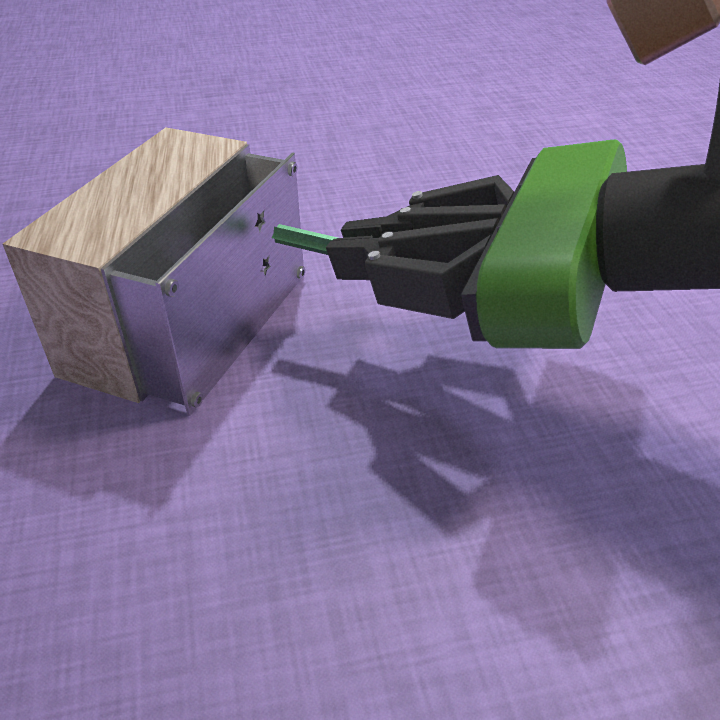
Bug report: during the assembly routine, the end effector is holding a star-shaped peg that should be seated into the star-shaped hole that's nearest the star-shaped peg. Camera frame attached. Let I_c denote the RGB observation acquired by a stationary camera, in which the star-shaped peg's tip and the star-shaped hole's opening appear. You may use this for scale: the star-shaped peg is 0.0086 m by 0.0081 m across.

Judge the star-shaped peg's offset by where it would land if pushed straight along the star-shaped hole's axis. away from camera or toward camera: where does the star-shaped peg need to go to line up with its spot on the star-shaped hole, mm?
toward camera, 2.3 mm
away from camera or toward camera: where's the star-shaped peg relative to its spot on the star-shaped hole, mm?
away from camera, 2.3 mm
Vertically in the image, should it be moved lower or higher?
Higher
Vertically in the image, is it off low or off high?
Low
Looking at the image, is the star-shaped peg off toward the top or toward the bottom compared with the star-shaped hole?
It's off toward the bottom of the image.
